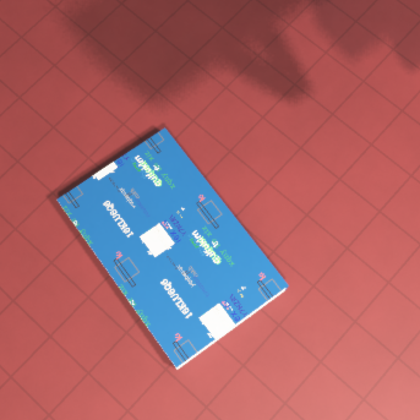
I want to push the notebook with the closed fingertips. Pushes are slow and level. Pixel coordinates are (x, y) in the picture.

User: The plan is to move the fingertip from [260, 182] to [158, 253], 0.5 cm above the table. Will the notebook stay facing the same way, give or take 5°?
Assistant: Yes

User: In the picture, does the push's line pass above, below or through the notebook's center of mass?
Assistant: Through it

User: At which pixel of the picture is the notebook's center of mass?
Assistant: [171, 244]

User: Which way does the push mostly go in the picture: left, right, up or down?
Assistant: left
